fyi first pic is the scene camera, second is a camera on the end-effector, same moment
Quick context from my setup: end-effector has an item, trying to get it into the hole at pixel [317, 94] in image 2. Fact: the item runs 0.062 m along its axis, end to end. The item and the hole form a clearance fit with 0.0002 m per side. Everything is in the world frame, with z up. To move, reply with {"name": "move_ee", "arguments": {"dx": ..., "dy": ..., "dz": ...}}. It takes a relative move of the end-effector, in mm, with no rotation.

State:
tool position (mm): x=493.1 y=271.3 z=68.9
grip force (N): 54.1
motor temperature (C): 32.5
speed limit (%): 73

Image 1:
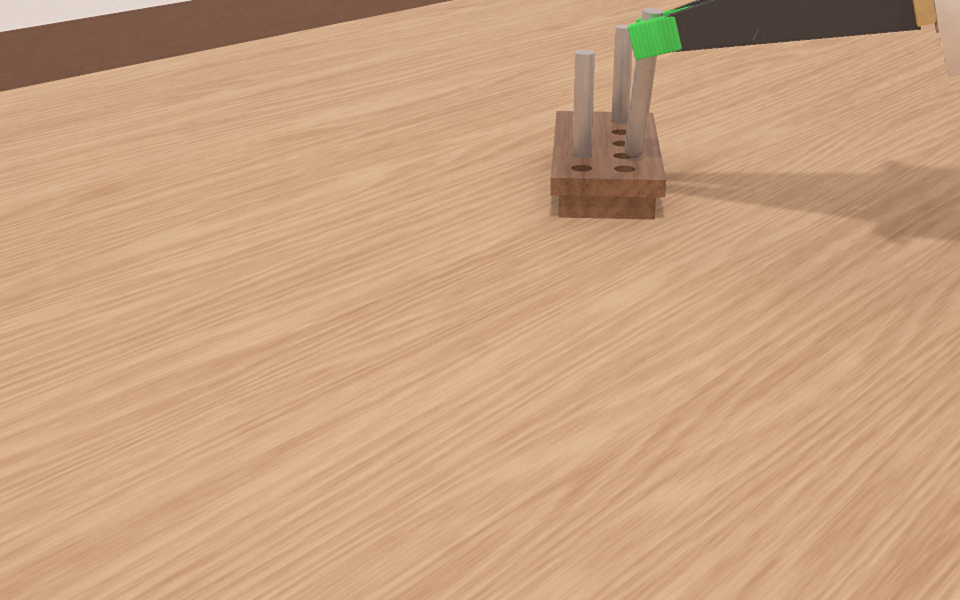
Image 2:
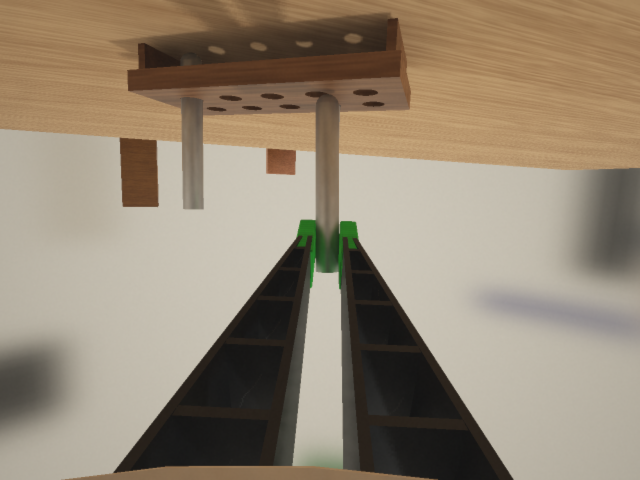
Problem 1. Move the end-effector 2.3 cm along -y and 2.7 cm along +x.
{"name": "move_ee", "arguments": {"dx": 27.0, "dy": -23.0, "dz": 0.0}}
